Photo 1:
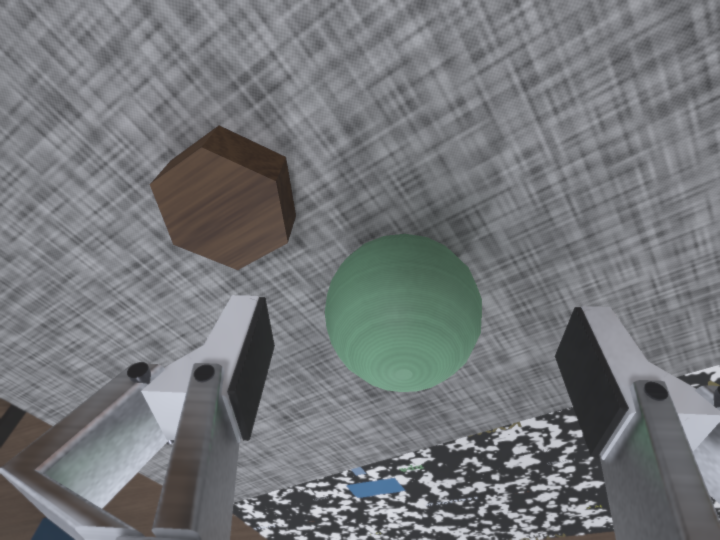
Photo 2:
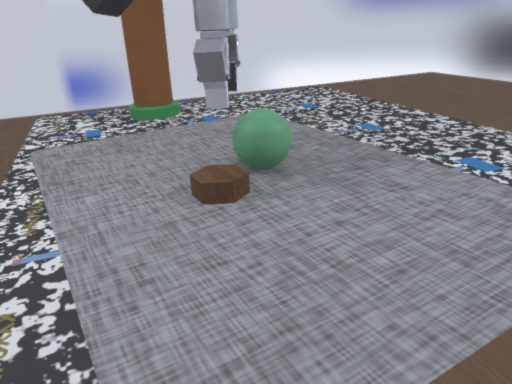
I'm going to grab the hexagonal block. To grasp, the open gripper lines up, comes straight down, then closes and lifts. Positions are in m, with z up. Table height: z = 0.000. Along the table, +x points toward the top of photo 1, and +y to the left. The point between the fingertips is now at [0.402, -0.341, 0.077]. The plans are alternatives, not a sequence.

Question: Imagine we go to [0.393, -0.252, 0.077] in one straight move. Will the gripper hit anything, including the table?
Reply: No.

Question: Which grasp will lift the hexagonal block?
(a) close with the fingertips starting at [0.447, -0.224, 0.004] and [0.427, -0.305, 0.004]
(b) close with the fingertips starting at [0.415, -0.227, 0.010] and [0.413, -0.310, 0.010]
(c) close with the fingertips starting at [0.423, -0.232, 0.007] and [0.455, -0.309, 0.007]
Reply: (b)

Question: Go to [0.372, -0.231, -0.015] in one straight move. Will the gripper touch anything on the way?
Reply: Yes

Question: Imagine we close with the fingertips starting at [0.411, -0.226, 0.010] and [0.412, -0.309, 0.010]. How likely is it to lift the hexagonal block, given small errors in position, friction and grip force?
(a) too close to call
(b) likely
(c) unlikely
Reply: b

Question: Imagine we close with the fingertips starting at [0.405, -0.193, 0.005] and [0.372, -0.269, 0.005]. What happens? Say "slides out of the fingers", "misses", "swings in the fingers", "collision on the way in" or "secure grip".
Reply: collision on the way in

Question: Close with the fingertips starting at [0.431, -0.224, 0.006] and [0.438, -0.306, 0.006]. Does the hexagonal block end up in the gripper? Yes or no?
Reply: No

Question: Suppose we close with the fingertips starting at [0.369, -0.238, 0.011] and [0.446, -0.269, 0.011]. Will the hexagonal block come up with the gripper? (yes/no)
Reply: yes

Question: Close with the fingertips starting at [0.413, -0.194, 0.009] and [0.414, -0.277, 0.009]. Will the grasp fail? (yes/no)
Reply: yes

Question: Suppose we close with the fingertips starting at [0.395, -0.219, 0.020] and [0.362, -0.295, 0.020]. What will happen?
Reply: A finger hits the ball on the way in.
